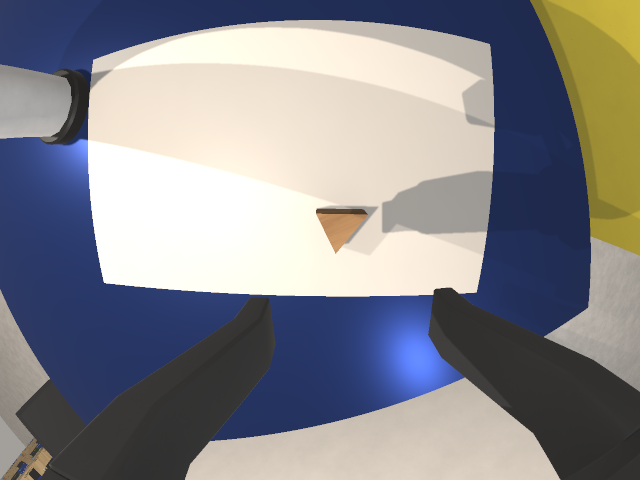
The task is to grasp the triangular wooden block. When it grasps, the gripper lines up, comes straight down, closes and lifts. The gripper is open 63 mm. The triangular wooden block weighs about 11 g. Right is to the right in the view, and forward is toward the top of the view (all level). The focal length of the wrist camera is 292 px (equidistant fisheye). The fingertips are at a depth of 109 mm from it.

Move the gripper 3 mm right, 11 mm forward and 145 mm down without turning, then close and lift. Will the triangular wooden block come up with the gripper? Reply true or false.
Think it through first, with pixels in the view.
Open fingertips: (302, 222) and (376, 219)
Their height above the table: 13 mm
Way in: clear.
The fingers overlap it by 15 mm from their tips.
Width at the pads: 41 mm
Once gripped, the pads press on it head-on.
Weight: about 11 g
Center of mass: (339, 224), 5 mm horizontally from the middle of where it's gripped
The pads can hold that.
Answer: true

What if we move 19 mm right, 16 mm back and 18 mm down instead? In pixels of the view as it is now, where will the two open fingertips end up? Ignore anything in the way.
(322, 332) and (449, 322)

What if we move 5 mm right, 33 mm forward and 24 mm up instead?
(271, 263) and (488, 252)

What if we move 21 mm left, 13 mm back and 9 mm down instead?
(231, 334) and (373, 331)

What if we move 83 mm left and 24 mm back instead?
(119, 349) and (231, 361)
